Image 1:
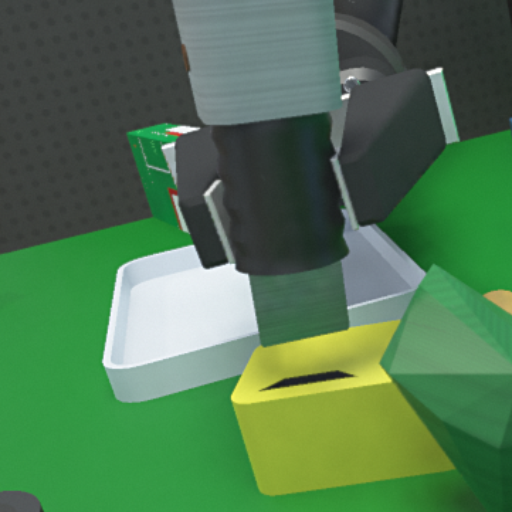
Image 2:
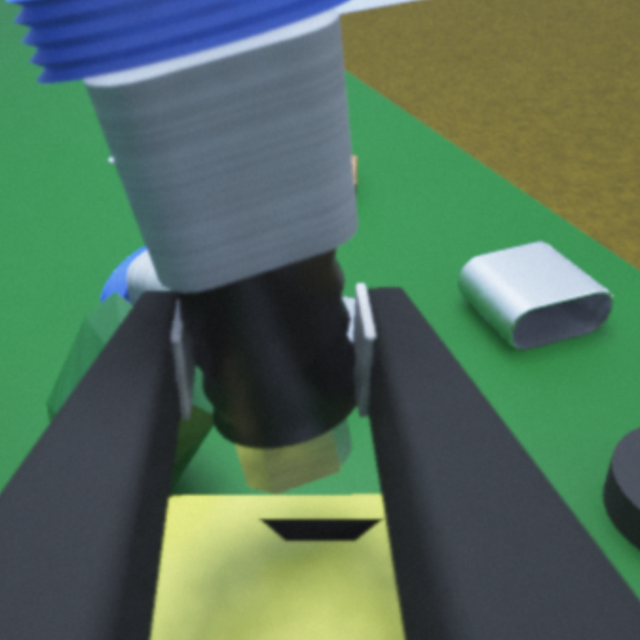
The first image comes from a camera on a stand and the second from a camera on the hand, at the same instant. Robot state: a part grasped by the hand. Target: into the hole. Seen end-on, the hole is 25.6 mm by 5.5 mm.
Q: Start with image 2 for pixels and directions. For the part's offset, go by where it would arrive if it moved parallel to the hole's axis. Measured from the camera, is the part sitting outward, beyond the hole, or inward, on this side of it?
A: Outward
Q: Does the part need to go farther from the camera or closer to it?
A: Closer to the camera, by 2.8 mm.
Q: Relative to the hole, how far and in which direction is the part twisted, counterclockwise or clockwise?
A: It's twisted 20.6° counterclockwise.
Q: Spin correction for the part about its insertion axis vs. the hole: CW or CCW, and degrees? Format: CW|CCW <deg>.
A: CW 20.6
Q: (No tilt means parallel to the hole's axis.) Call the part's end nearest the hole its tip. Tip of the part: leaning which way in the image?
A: Right
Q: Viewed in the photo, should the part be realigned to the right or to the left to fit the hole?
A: Right
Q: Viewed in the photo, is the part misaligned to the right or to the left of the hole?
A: Left
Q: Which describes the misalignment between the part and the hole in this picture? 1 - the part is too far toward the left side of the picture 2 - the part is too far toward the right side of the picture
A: 1
